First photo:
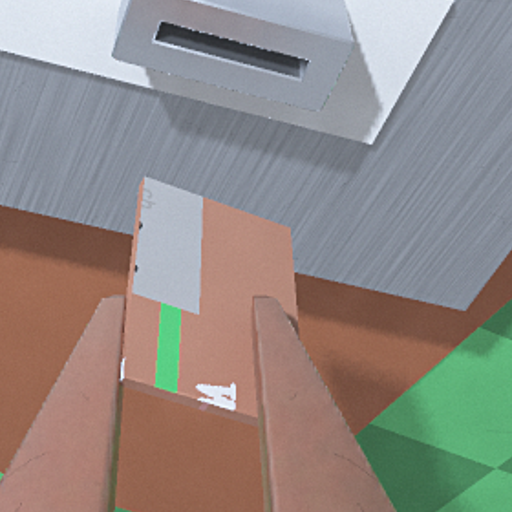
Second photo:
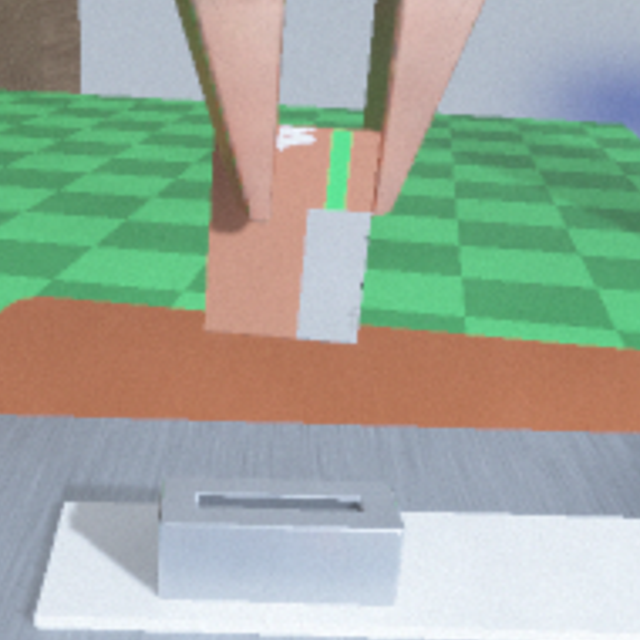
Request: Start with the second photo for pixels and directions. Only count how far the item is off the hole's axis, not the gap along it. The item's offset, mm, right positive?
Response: -1.7 mm

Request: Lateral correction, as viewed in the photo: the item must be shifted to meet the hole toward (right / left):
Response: Right

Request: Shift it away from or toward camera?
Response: Toward

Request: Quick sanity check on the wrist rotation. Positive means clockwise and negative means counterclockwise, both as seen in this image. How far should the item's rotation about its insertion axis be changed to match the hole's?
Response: -7°

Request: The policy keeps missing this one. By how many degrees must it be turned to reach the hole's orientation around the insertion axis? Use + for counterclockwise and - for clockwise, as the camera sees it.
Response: 7°

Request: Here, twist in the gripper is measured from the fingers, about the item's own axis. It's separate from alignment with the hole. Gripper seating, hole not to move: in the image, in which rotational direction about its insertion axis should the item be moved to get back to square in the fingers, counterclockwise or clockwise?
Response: Counterclockwise

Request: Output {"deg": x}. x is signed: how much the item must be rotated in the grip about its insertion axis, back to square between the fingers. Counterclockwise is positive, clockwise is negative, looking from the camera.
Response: {"deg": 25}
